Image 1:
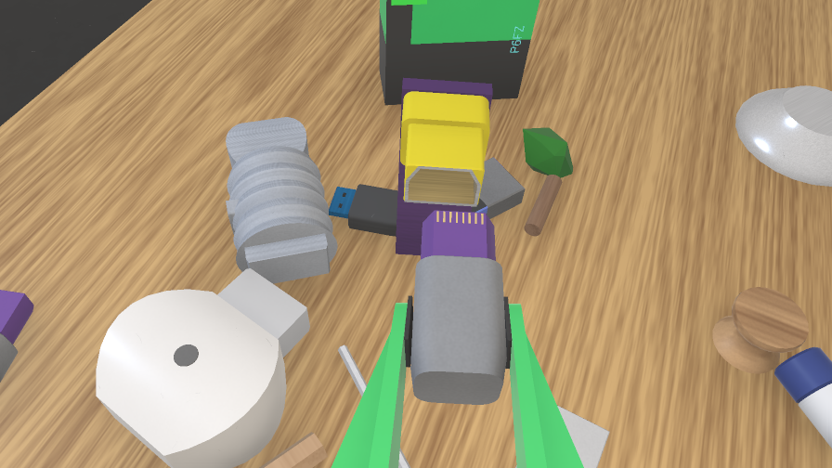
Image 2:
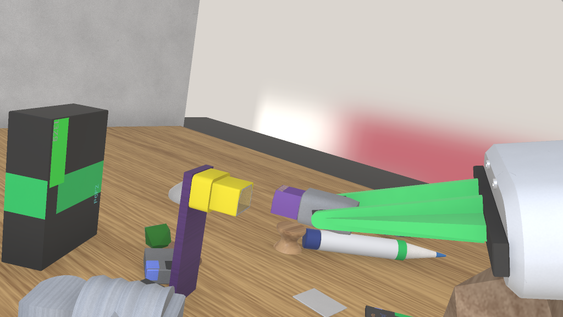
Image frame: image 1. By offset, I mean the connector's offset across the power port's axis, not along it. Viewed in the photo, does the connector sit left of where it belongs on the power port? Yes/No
No

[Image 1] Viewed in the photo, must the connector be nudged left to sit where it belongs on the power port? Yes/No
Yes

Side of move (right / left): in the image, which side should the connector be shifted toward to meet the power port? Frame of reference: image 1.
Left

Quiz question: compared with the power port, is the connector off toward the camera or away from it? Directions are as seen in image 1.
Toward it
